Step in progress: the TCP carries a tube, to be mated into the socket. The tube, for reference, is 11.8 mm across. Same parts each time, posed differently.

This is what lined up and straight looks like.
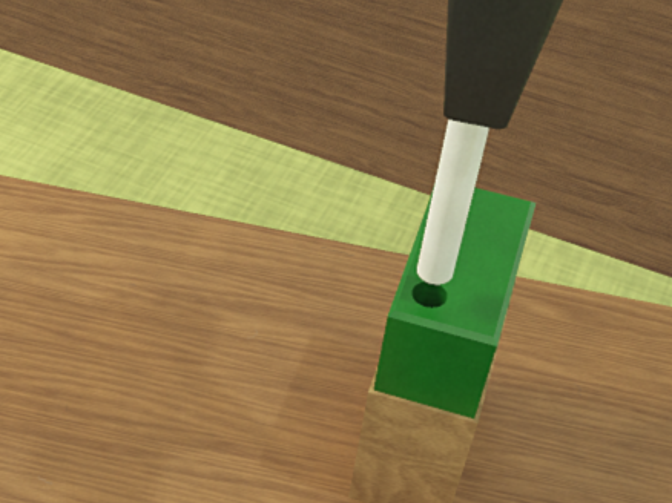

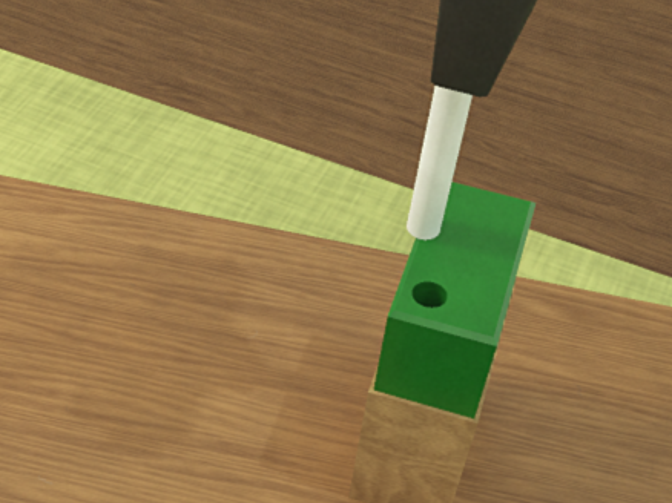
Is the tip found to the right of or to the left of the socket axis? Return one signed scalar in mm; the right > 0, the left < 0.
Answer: -7.0

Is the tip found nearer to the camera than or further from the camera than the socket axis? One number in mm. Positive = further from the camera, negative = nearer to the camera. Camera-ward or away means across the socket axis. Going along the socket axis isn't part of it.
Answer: 31.1

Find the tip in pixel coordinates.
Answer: (423, 227)

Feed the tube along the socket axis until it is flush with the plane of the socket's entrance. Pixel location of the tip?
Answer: (423, 228)

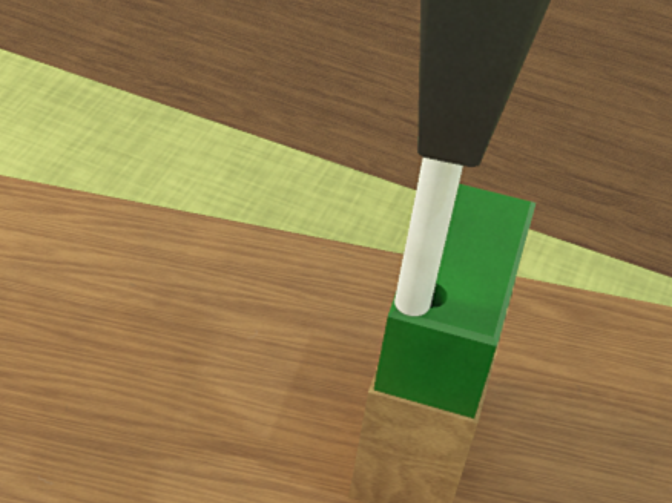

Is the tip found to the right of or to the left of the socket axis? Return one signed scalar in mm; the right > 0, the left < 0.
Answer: -5.0

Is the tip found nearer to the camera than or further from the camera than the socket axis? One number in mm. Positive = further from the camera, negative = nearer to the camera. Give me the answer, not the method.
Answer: -5.6

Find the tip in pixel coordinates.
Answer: (412, 302)

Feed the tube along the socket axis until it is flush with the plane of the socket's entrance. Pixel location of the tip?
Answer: (412, 303)

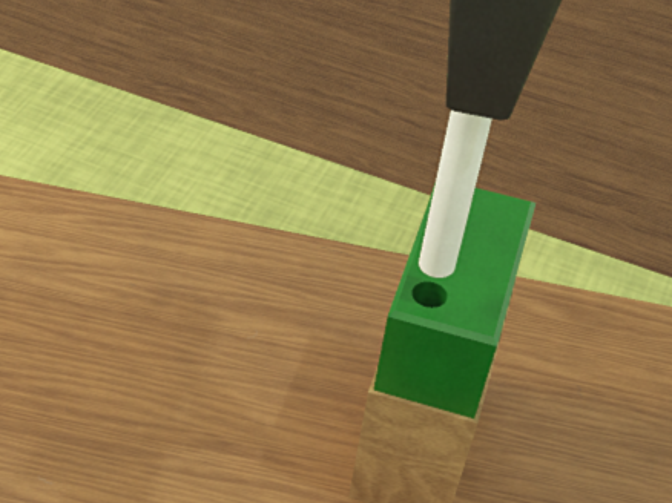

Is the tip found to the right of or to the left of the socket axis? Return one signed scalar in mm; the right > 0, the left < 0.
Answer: 0.1

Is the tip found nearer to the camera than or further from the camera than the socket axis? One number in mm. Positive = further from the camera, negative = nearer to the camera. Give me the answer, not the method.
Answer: 0.0

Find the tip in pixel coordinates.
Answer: (437, 264)

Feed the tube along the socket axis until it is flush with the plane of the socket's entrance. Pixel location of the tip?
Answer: (430, 294)

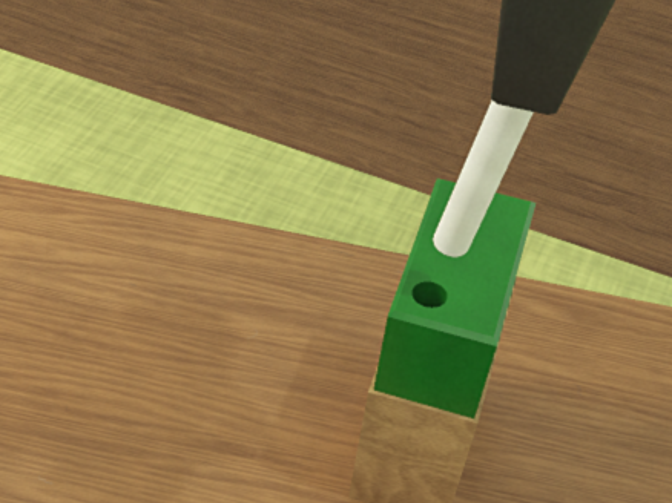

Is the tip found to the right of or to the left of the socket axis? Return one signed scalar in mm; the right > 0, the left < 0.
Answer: 3.0

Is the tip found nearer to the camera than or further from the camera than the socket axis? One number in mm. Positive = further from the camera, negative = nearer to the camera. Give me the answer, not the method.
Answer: 3.0

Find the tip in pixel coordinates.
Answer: (451, 242)

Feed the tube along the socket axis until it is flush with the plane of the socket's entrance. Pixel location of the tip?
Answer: (439, 290)

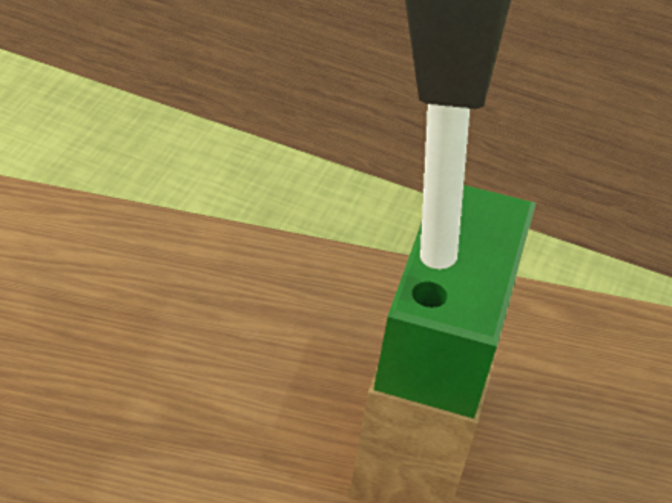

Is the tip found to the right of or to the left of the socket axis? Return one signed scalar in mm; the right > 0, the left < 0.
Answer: 0.1

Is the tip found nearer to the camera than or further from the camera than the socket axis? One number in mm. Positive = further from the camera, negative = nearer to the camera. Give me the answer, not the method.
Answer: 0.0

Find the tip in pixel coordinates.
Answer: (438, 255)

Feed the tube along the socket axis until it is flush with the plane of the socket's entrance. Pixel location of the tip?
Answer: (429, 294)
